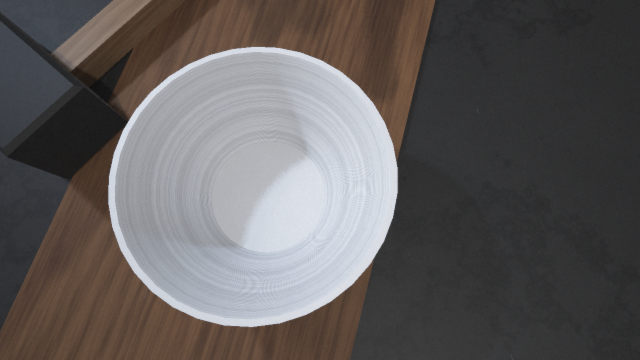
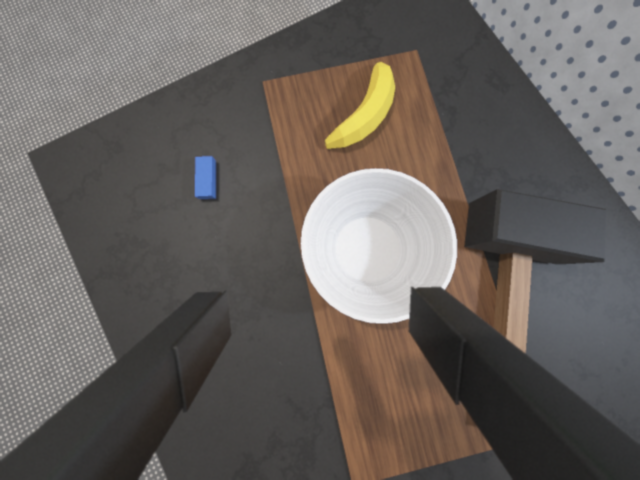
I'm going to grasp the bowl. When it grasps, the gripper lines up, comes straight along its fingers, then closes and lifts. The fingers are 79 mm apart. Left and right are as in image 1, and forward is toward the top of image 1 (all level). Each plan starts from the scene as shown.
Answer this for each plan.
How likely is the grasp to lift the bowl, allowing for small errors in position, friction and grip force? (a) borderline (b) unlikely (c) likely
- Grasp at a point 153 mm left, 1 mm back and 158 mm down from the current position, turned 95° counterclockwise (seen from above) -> b
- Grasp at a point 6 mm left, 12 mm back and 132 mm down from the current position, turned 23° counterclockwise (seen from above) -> b
